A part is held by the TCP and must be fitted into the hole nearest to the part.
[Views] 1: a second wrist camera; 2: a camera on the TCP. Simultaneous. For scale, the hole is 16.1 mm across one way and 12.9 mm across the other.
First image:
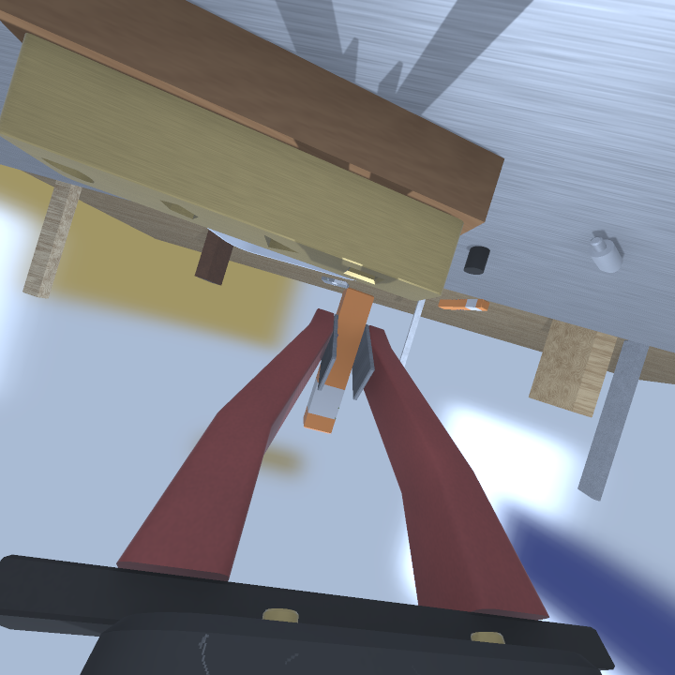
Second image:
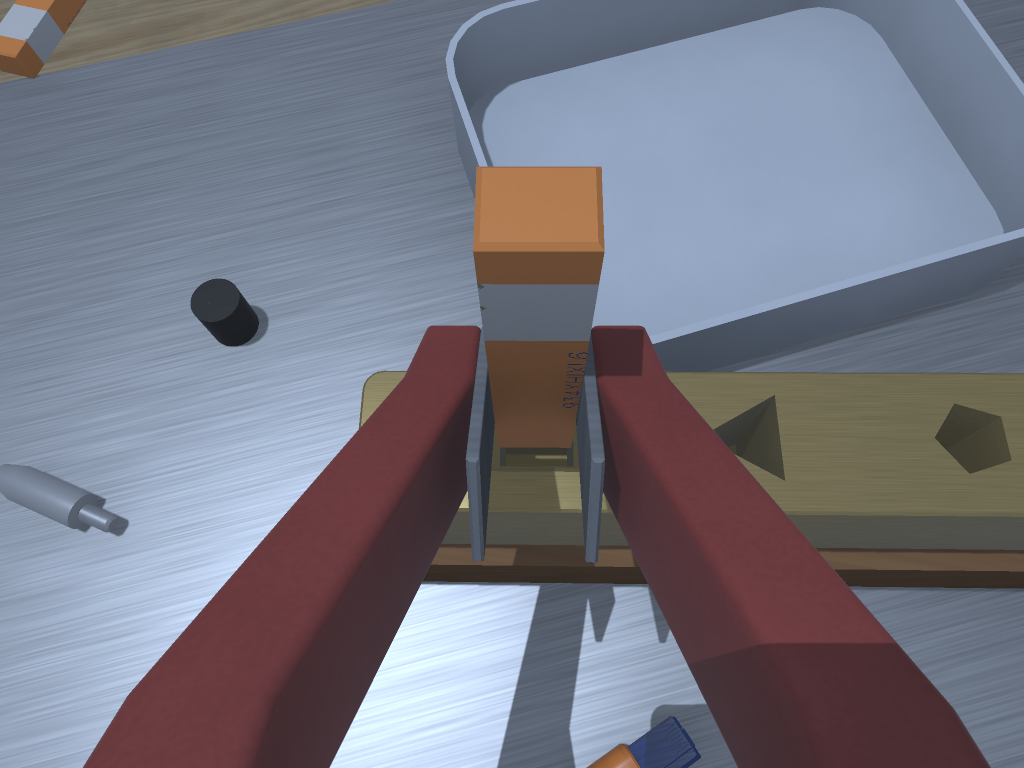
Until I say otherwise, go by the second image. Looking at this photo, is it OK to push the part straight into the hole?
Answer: Yes. It's lined up and straight, so push it straight in.
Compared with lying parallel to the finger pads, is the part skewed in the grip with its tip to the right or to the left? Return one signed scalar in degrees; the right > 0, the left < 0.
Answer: 0
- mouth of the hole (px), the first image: [363, 276]
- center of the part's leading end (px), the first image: [358, 292]
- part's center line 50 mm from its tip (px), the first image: [330, 380]
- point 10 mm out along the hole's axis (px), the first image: [357, 293]
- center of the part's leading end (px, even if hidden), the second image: [534, 421]
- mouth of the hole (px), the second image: [536, 435]
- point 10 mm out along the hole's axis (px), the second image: [536, 420]
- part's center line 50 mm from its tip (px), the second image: [536, 309]
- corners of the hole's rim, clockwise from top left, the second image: [500, 407], [573, 408], [573, 464], [499, 463]
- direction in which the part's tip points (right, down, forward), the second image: [0.02, 0.38, 0.93]
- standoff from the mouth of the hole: 9 mm
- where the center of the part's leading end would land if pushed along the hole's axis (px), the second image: [534, 435]
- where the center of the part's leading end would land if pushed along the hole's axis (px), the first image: [363, 276]
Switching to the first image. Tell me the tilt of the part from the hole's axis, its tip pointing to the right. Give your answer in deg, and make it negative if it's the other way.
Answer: 0
